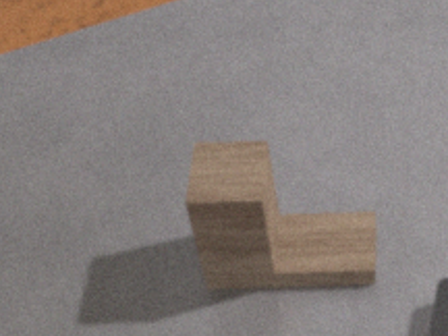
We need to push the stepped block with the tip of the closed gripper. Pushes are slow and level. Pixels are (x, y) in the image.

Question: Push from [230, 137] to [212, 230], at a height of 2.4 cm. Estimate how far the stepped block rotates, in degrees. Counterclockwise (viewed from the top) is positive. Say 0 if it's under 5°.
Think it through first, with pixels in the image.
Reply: In the image, it goes mostly down.
The center of mass is at [254, 222]. Projected to the push's height, it's at [255, 227].
The push's line passes left of the center of mass.
Pushing down, left of the center of mass, turns it counterclockwise.
Answer: 34
